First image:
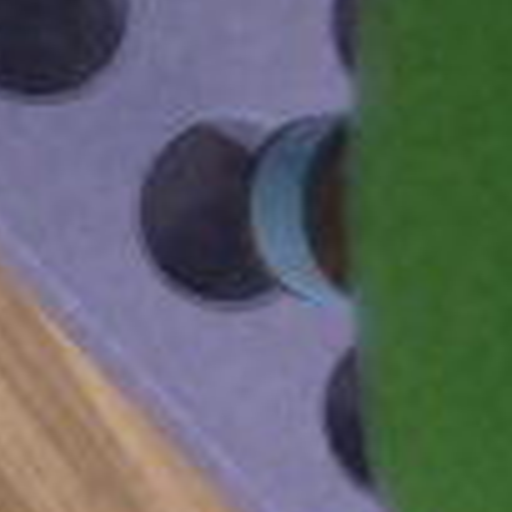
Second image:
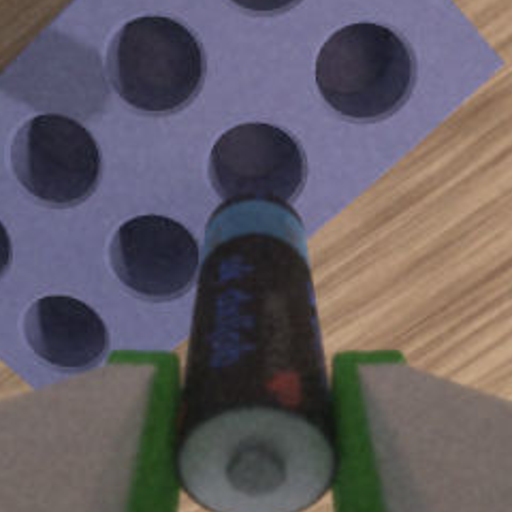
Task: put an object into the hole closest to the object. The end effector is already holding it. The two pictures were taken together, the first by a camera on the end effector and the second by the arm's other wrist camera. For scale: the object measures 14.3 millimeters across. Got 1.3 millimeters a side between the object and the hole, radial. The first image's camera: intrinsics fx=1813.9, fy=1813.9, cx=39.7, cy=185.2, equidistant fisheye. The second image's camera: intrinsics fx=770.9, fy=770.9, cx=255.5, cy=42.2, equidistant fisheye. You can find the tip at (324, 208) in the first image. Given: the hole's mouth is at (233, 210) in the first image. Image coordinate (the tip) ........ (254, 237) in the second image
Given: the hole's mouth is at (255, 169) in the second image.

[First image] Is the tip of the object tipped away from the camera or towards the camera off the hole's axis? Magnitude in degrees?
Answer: 0°

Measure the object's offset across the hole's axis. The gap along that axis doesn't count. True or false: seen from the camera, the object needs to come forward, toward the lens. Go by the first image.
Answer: False
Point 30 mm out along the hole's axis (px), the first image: (347, 208)
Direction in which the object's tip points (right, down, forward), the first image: [-0.19, 0.01, 0.98]
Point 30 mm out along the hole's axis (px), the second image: (255, 238)
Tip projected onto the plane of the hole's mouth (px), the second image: (255, 174)
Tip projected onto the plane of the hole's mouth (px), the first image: (223, 209)

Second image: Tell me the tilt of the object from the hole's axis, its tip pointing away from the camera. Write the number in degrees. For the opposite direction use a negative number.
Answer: 0
